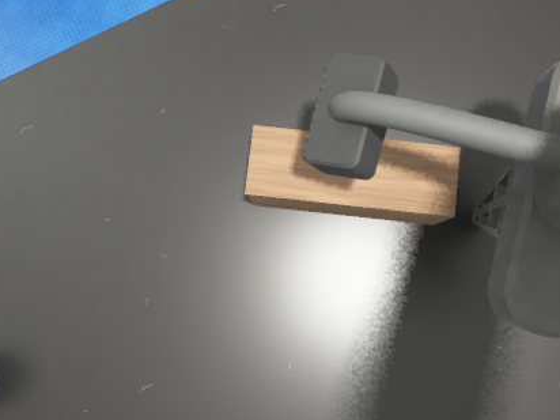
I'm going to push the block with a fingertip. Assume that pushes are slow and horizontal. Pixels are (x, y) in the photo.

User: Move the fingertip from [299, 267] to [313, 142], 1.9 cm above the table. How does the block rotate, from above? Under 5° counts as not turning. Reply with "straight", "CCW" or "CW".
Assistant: CW
